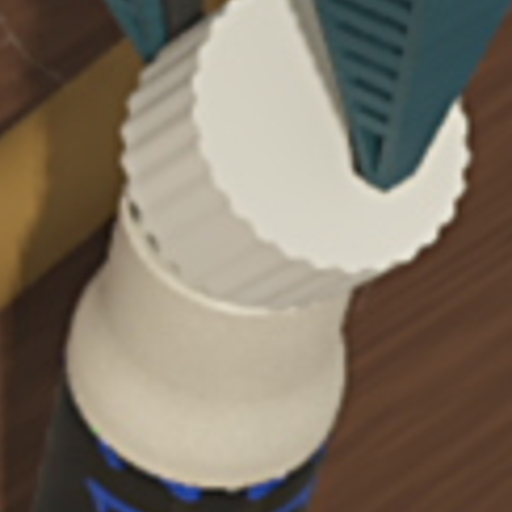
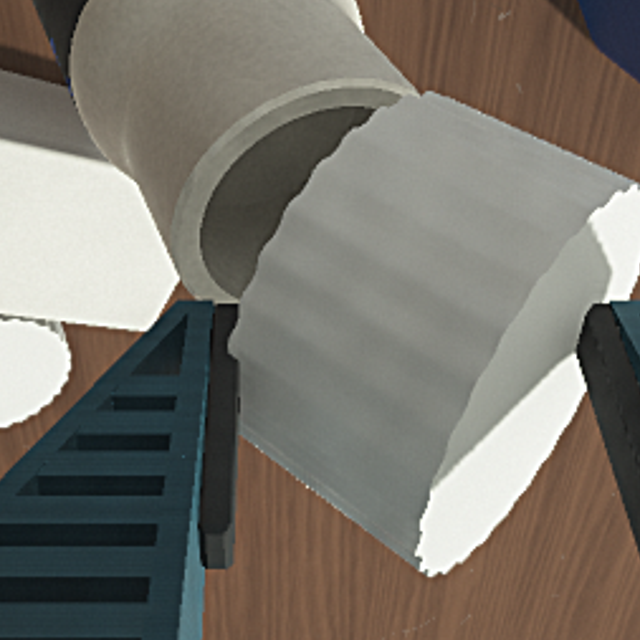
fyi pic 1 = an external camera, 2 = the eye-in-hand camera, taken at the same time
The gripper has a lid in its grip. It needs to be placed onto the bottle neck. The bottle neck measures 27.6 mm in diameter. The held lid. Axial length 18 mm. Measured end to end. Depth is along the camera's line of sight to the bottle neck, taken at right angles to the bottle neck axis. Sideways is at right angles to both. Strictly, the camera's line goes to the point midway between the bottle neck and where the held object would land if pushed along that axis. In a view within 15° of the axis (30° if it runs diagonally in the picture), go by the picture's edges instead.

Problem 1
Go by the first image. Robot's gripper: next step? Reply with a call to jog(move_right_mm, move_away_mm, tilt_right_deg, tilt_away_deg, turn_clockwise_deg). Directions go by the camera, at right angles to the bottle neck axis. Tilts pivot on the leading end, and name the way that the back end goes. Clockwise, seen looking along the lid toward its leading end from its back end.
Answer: jog(0.0, 0.0, -21, 17, 0)
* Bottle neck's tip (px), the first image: (244, 212)
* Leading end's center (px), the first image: (257, 165)
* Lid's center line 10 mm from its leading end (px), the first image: (299, 140)
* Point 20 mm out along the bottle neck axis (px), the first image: (275, 94)
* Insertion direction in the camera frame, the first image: [-0.12, 0.73, 0.67]
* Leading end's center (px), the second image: (358, 272)
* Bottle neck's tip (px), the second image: (319, 213)
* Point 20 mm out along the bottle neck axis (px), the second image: (425, 374)
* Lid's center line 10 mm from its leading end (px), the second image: (459, 332)
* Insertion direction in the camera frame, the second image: [-0.37, -0.56, 0.74]
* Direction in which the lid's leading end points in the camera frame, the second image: [-0.75, -0.41, 0.52]
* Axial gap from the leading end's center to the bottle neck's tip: 8.2 mm
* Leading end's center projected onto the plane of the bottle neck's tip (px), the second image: (319, 213)
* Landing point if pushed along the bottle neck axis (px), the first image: (244, 212)

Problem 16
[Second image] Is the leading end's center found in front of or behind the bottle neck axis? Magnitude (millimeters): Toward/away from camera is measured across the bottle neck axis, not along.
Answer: 0.0 mm

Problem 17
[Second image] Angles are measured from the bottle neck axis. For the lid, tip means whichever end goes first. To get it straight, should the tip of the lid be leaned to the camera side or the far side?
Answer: Lean it 13° to the far side.

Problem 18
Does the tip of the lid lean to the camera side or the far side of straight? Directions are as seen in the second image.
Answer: It leans to the camera side, by 13°.
